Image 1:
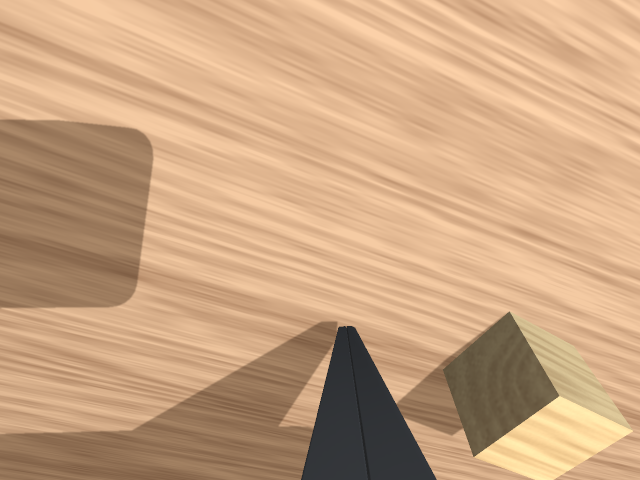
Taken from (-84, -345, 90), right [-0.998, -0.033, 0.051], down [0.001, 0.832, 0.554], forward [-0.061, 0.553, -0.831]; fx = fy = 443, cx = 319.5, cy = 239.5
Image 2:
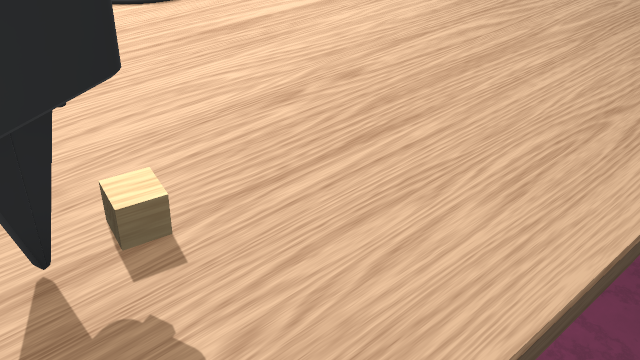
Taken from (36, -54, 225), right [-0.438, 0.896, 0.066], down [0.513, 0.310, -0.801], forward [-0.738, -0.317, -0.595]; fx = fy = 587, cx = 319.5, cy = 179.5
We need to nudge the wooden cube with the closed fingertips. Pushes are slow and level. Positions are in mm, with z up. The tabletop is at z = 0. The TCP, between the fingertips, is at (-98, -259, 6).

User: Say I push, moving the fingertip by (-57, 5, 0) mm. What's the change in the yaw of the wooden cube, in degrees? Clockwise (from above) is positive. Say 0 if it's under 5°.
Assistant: 46

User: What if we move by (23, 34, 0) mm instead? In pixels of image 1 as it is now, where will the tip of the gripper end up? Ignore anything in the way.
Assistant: (263, 415)

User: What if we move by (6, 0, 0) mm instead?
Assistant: (324, 335)

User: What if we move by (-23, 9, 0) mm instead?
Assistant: (423, 355)

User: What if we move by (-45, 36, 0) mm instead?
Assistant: (477, 412)
